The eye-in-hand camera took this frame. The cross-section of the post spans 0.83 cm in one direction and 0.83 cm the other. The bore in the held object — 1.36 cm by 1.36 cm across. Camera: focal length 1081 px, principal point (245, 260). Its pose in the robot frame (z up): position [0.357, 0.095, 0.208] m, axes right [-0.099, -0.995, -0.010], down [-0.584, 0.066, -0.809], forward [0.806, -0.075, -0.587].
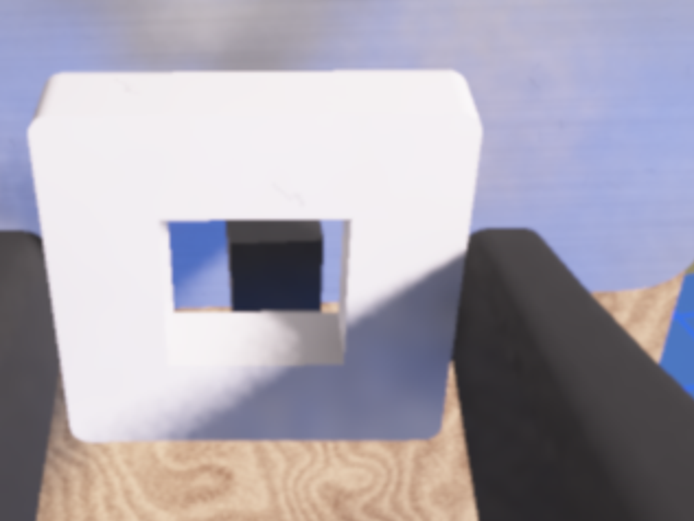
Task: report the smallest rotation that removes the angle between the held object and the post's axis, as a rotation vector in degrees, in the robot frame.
[0, 0, 3]
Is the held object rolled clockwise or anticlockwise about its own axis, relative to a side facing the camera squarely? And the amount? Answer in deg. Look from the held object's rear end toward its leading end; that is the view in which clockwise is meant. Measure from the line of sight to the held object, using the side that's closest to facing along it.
0.0 deg
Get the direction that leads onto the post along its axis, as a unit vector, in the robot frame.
[1.00, -0.05, 0.00]
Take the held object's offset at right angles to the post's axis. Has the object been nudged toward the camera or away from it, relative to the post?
Toward it
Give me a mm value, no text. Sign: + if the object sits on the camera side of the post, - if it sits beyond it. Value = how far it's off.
9.3
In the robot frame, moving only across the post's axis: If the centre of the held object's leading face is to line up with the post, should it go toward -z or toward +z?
-z
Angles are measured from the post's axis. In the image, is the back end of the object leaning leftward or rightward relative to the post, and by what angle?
Leftward, 3.2°
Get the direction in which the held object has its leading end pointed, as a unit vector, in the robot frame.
[0.99, -0.10, 0.00]
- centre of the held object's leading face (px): (255, 244)
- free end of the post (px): (276, 279)
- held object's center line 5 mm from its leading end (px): (255, 283)
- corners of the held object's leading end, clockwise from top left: (41, 71), (468, 68), (429, 386), (82, 387)
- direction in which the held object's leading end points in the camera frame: [0.00, -0.59, 0.81]
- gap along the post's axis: 7.4 mm
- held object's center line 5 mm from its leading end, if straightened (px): (259, 283)
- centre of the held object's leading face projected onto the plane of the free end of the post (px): (249, 194)
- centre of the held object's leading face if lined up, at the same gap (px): (283, 332)
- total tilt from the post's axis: 3.2 deg
